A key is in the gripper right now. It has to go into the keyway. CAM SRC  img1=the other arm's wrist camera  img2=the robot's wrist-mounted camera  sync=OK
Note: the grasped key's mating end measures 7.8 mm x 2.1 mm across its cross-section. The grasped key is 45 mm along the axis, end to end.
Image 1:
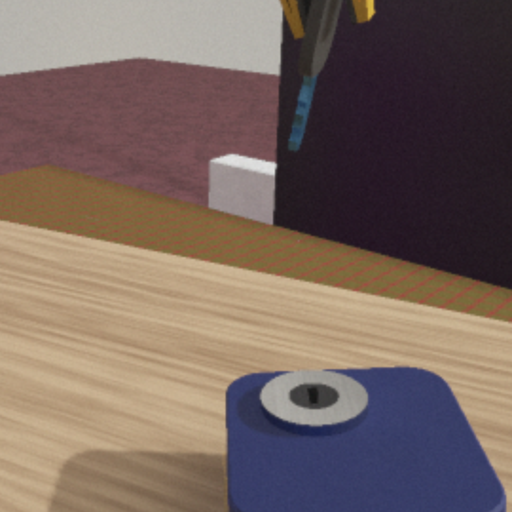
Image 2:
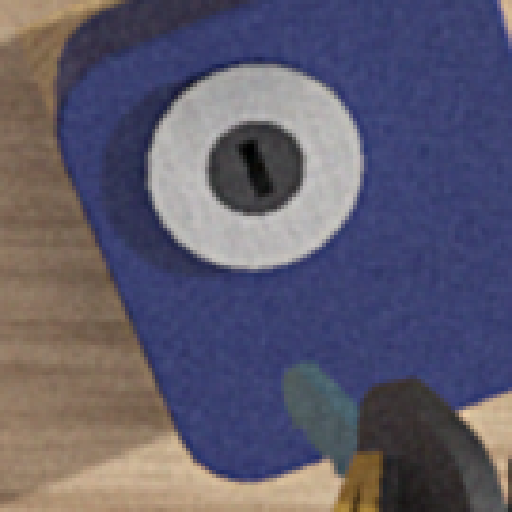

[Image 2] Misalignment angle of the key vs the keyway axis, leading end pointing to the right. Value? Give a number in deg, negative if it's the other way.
-13.9
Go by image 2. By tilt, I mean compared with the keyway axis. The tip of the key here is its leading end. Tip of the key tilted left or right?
Left
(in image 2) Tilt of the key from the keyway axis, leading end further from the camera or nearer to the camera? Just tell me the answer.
nearer
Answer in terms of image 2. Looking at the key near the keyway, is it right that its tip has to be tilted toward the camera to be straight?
No
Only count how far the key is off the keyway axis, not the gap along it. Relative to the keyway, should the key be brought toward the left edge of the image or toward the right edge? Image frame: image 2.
It should be brought toward the right edge.
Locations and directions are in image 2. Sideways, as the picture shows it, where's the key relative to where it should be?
Too far left
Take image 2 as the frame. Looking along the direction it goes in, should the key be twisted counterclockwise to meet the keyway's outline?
Yes.
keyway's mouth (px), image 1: [313, 395]
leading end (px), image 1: [293, 149]
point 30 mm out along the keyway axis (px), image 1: [311, 295]
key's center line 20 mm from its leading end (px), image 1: [311, 72]
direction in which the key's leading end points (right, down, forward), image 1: [-0.15, 0.90, 0.40]
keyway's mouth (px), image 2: [255, 168]
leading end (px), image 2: [293, 385]
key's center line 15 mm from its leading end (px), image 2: [351, 448]
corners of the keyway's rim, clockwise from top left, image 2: [235, 144], [255, 137], [276, 192], [256, 199]
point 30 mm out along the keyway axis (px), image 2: [280, 242]
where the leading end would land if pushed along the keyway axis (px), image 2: [232, 177]
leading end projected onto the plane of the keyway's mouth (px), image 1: [301, 396]
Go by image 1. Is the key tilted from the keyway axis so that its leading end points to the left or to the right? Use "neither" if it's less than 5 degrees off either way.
left
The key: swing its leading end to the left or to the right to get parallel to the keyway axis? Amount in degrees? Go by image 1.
14.1 degrees right
